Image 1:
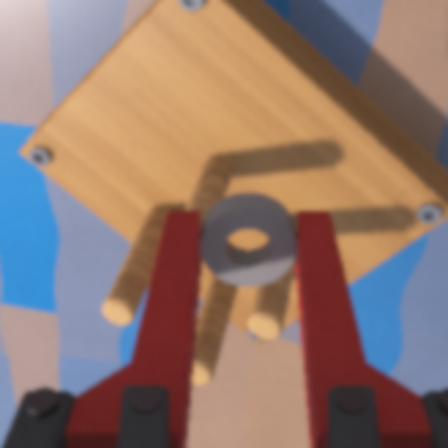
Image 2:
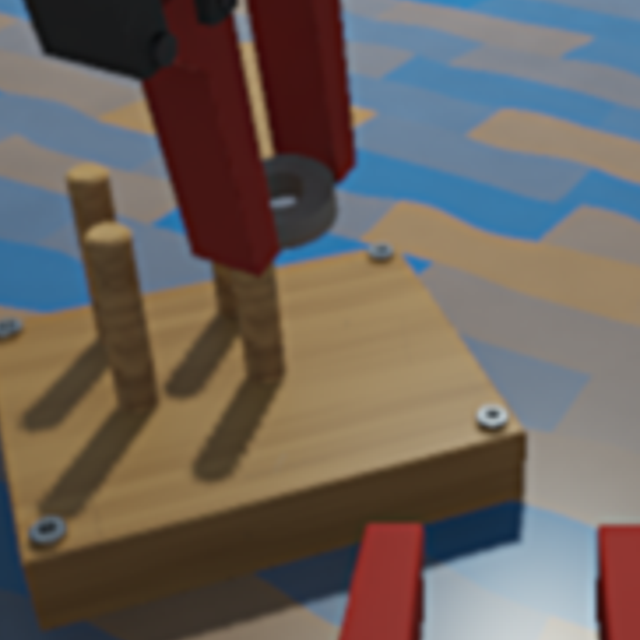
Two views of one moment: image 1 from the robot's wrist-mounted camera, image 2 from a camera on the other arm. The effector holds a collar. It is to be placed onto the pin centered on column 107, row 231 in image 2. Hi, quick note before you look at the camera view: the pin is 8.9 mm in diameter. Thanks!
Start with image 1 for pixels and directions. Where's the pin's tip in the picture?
(265, 328)

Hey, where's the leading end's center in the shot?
(248, 231)

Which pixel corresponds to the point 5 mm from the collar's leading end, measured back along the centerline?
(248, 245)

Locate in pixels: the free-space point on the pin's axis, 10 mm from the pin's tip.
(258, 359)

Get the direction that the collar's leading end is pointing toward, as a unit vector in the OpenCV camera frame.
[0.00, -0.44, 0.90]

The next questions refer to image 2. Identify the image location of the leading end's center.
(283, 215)

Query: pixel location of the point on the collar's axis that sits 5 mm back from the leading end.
(279, 193)

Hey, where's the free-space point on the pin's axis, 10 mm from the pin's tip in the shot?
(98, 185)

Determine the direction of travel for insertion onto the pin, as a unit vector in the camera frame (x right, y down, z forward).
[-0.01, 0.83, 0.56]

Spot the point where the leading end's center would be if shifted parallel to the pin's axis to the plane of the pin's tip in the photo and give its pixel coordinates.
(289, 274)

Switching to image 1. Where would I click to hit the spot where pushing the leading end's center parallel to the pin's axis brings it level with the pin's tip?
(258, 196)

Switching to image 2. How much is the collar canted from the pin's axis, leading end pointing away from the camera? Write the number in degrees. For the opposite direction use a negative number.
10

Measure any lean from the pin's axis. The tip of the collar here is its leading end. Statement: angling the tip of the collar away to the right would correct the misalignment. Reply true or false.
false

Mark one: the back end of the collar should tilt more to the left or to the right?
right

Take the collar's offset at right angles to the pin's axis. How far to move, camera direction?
24.3 mm away from the camera.

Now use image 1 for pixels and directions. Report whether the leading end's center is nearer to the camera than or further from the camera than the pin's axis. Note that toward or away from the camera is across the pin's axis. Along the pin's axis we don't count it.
nearer

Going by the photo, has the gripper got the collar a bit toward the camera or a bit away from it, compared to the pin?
A bit toward the camera, 39.0 mm.

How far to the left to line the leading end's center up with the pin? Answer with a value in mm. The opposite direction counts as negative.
-9.0

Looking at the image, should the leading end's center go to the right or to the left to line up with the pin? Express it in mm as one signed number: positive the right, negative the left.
9.0
